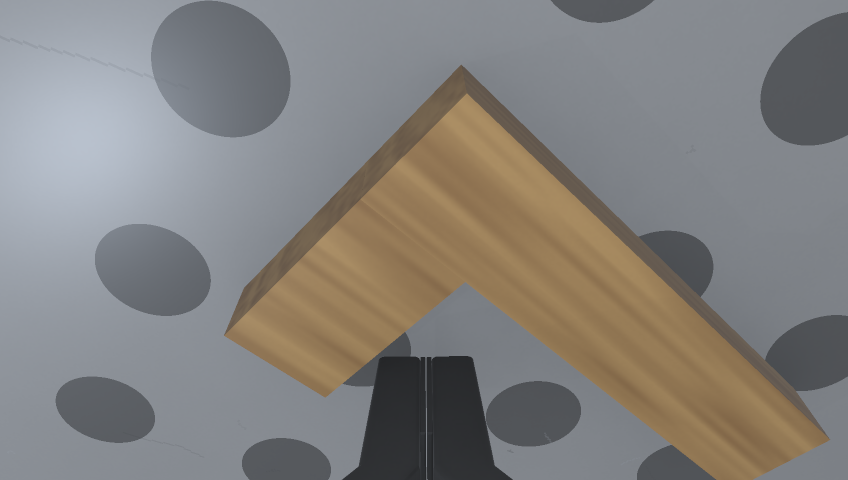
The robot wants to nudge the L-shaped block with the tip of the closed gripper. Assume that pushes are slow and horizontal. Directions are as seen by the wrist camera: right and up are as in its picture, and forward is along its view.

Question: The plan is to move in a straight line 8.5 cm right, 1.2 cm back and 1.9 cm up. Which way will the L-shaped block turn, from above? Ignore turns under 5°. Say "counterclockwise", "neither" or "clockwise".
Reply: counterclockwise

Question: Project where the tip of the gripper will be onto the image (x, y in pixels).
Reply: (843, 314)

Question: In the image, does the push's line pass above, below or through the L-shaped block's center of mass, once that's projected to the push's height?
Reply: Below it

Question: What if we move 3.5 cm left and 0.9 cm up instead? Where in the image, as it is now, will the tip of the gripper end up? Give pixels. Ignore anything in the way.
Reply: (270, 354)

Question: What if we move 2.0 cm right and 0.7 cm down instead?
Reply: (514, 423)
